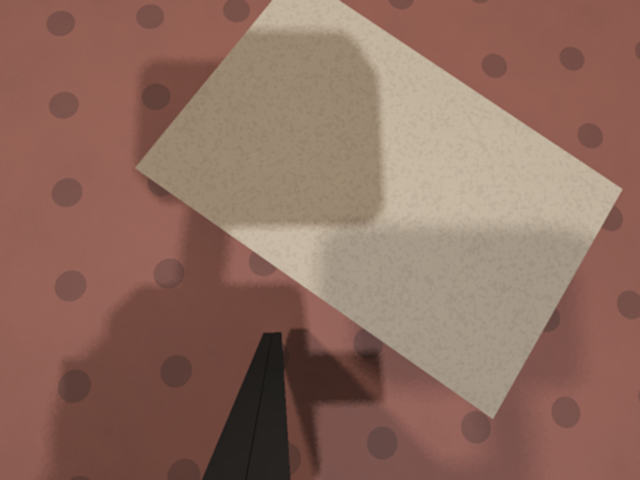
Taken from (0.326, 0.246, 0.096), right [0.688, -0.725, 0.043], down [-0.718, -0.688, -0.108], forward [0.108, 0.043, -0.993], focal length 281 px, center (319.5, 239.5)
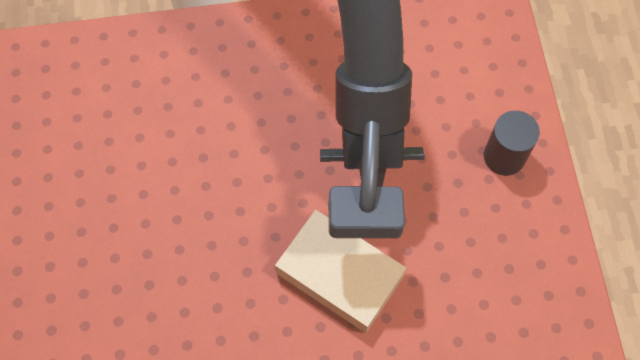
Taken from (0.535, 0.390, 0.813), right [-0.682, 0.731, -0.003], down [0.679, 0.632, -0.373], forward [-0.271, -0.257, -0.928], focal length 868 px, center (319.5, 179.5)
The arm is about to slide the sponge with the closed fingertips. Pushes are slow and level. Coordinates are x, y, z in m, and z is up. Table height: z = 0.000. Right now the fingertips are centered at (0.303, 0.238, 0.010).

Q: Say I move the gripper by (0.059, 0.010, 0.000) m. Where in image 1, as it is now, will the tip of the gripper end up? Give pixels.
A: (382, 183)

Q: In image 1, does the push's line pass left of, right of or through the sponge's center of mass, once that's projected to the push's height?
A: Through it

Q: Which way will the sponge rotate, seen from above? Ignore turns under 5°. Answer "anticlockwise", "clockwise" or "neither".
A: neither

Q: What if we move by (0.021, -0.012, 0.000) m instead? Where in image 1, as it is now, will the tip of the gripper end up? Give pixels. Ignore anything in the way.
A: (352, 319)

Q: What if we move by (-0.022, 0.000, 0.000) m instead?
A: (220, 402)

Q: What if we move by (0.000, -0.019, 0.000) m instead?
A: (320, 390)

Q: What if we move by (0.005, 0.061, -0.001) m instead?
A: (144, 192)

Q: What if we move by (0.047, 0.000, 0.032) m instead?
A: (420, 209)

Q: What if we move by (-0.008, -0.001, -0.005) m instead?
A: (259, 361)

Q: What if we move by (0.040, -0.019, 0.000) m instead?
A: (410, 289)
